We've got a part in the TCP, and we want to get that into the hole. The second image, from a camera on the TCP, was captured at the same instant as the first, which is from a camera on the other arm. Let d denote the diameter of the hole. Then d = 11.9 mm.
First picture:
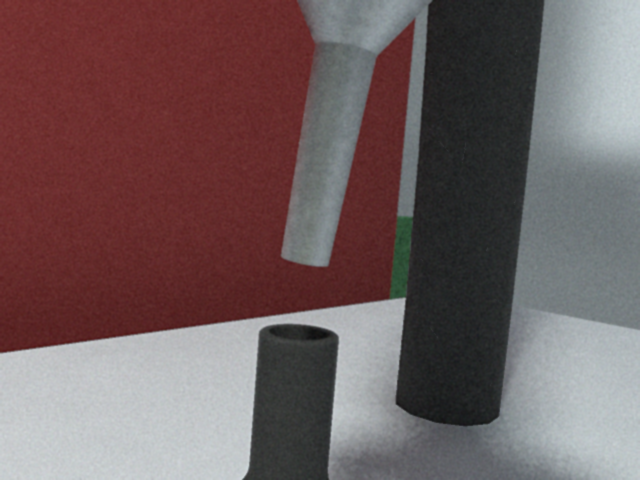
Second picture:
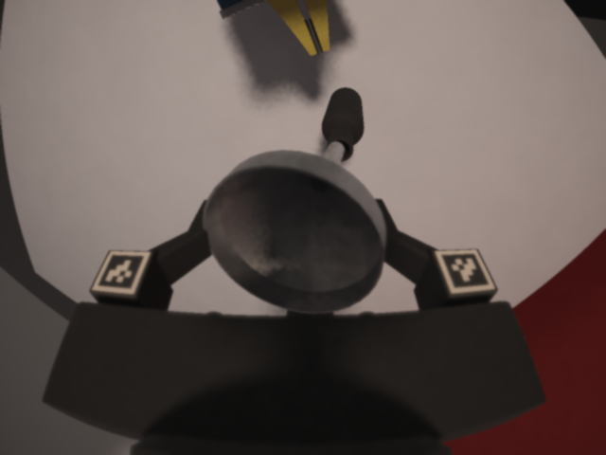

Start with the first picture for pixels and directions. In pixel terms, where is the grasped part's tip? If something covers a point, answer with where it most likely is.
[304, 260]
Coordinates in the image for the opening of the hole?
[299, 332]
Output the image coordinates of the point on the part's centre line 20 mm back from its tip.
[326, 150]
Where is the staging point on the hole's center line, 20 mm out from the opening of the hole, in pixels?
[307, 229]
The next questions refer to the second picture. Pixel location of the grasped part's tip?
[336, 149]
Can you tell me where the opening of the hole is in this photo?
[340, 150]
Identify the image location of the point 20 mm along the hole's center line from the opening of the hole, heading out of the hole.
[338, 164]
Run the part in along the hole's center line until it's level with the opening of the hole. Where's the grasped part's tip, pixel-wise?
[337, 139]
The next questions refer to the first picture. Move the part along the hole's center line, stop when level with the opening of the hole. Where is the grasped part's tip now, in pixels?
[298, 341]
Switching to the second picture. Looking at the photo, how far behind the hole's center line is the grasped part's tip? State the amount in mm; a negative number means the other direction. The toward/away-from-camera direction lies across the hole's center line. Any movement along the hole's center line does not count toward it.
-6.2
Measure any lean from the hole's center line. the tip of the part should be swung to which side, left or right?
left
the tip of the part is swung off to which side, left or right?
right
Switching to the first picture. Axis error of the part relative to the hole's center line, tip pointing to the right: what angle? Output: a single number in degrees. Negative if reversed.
-6.4
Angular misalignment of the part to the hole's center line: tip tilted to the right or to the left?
Left
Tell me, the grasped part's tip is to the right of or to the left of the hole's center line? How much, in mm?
0.1 mm left
